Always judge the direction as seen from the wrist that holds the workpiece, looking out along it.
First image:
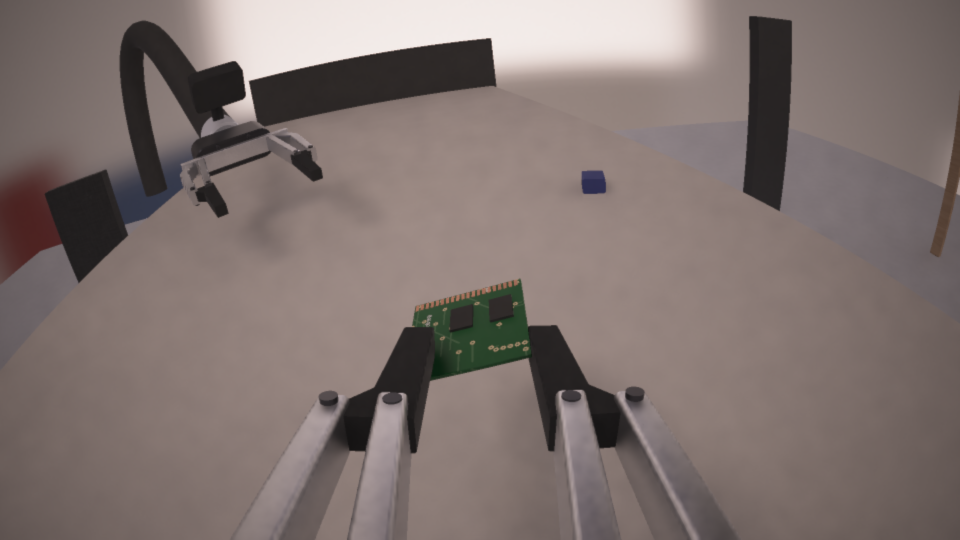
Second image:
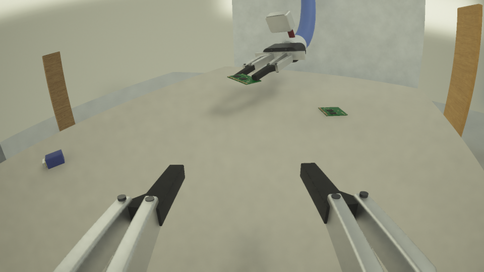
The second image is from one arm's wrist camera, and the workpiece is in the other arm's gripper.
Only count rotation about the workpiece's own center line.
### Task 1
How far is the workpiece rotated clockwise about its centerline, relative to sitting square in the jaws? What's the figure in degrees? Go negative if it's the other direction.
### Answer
-17
